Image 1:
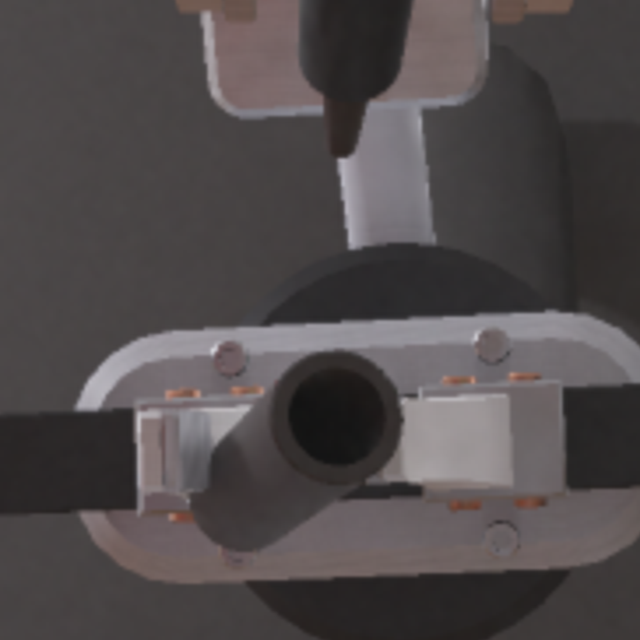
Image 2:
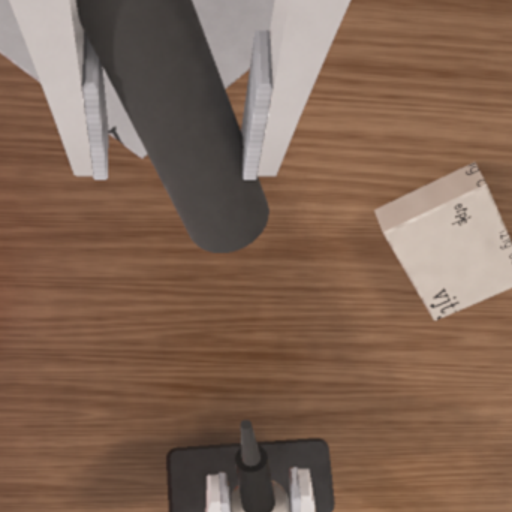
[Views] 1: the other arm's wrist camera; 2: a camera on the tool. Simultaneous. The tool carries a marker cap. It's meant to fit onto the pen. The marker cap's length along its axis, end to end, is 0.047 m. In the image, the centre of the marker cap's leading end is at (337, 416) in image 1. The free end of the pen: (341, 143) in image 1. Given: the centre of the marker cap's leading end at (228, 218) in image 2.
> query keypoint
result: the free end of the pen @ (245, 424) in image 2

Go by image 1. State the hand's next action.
Tilt the marker cap's rear end 10 deg right and 8 deg closer to the camera, pivoting on its leading end. Shift the marker cap 2.0 mm left. Then guide it straight on.
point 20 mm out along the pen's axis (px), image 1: (327, 273)
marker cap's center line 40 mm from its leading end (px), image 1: (254, 487)
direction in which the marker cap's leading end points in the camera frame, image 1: [0.21, -0.20, -0.96]
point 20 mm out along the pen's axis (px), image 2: (234, 354)
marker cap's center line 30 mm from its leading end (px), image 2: (158, 61)
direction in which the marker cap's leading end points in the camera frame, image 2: [0.30, 0.48, 0.82]
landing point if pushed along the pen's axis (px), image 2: (257, 423)
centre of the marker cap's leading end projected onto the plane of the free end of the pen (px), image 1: (373, 145)
